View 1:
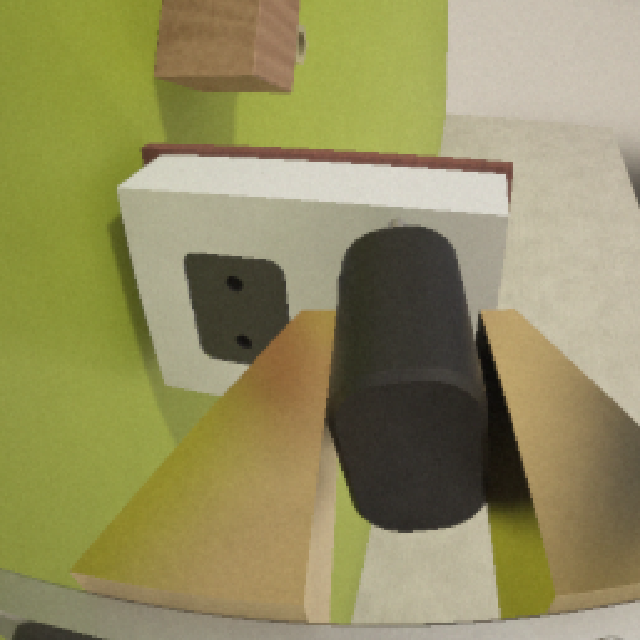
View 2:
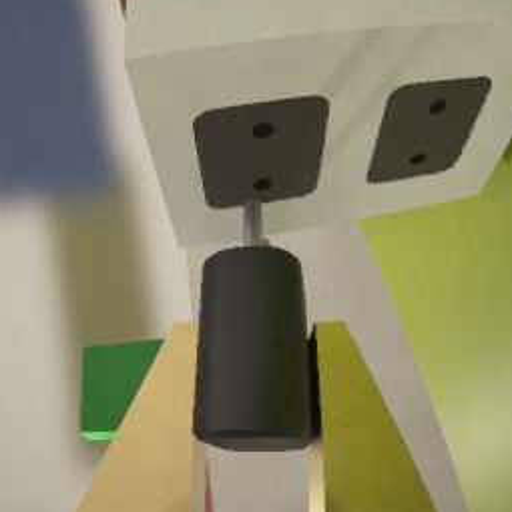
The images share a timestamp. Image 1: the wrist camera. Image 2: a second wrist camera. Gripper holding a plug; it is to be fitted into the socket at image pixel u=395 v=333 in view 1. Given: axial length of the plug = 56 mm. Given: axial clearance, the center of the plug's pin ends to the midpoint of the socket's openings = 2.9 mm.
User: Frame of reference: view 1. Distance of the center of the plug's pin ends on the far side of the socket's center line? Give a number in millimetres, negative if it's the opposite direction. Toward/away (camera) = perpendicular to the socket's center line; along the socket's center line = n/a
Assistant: -22.3
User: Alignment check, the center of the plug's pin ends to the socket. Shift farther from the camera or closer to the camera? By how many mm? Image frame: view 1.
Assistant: Farther, 22.3 mm
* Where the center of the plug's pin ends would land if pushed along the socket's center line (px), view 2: (256, 214)
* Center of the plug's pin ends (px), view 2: (257, 223)
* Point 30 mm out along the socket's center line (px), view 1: (373, 419)
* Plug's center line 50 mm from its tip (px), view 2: (257, 417)
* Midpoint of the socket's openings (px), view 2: (262, 159)
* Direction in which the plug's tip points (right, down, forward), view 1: [0.00, -0.49, 0.87]
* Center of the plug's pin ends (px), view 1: (403, 262)
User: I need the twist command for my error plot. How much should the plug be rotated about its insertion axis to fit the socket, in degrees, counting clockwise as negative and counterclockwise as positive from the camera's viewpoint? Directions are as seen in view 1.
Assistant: -8°
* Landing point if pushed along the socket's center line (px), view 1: (404, 256)
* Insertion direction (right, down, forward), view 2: [-0.14, -0.77, 0.62]
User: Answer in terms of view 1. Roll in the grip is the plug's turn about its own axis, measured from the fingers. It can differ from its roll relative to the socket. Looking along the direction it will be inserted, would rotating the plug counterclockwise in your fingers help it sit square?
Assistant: No
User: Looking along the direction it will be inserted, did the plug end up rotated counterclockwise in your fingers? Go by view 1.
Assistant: Yes
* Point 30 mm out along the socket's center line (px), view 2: (292, 279)
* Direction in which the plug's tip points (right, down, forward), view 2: [0.04, -0.77, 0.64]
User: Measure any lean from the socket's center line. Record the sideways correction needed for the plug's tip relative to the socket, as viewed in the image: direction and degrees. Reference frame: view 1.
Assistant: Right, 10°
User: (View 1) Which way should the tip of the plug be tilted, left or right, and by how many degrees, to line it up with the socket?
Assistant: Right, 10 degrees
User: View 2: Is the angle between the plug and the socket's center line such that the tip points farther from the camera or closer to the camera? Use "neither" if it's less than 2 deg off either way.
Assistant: Farther
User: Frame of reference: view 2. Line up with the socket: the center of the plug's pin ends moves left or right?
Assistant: Right
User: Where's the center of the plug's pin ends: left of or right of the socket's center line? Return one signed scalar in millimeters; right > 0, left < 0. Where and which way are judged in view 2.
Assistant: -4.7
